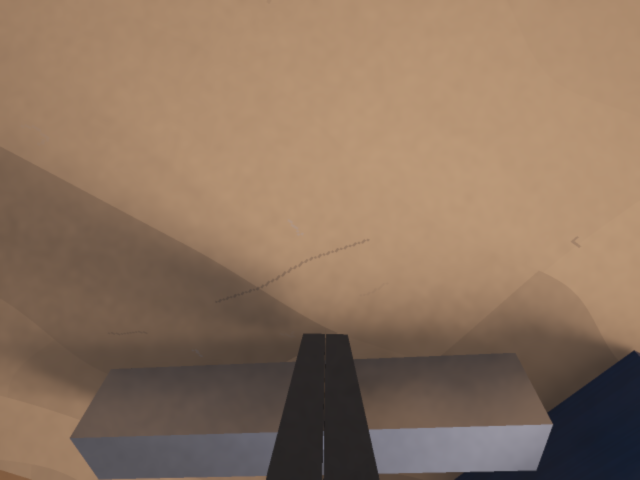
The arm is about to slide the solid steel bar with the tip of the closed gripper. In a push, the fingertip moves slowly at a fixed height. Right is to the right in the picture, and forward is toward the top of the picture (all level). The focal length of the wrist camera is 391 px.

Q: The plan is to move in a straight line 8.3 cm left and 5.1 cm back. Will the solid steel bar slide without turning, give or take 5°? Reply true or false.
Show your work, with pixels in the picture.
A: The push goes from [325, 349] to [96, 444].
In the picture, it goes mostly left.
The center of mass is at [307, 415].
The push's line passes above the center of mass.
Pushing left, above the center of mass, turns it counterclockwise.
Answer: false
